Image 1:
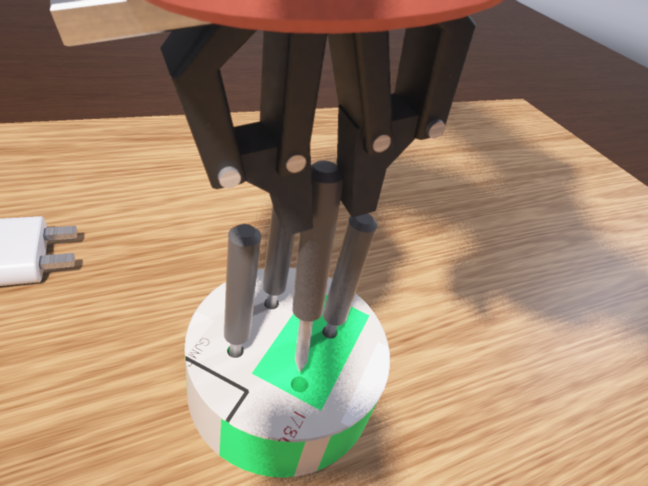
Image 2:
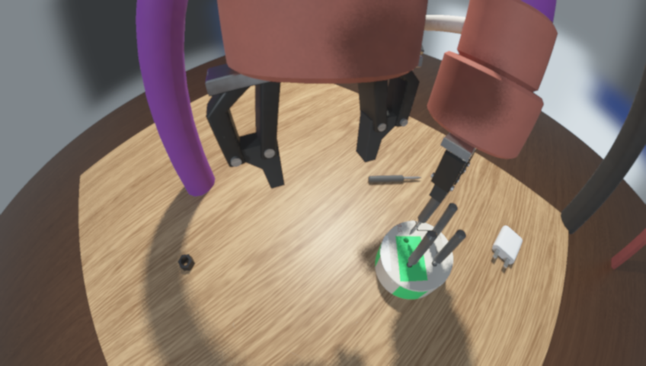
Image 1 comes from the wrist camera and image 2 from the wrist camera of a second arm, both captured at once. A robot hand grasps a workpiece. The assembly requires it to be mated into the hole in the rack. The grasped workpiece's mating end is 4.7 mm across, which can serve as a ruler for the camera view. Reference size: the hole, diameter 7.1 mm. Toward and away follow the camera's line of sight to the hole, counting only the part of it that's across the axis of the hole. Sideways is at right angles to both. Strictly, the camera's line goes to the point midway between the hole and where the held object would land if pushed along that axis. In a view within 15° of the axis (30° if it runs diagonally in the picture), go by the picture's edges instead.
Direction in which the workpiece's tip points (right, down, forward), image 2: [-0.08, 0.64, 0.77]
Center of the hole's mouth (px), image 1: [299, 384]
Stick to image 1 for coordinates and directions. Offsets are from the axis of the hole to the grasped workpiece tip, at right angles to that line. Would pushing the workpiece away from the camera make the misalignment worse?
No
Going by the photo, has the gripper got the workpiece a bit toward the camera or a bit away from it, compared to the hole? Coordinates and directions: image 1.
A bit toward the camera, 1 mm.
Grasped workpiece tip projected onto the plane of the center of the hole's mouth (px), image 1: [296, 385]
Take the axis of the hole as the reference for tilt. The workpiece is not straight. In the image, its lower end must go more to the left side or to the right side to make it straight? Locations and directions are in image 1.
left
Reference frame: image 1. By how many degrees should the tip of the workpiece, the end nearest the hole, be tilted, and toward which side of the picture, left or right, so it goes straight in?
4° to the left
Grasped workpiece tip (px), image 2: [409, 234]
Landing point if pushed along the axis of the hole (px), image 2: [406, 239]
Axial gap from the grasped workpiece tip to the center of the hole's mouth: 11 mm
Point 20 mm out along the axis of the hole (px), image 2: [411, 231]
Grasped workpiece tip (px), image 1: [299, 371]
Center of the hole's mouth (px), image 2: [406, 240]
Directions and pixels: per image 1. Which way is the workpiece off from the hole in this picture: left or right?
left
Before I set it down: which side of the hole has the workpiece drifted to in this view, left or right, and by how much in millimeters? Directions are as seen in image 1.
Left, 1 millimeter
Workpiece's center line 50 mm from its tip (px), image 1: [311, 275]
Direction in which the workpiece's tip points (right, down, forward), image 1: [-0.11, 0.78, 0.62]
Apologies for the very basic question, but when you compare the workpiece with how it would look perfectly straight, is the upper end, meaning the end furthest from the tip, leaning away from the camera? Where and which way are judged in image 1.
Yes
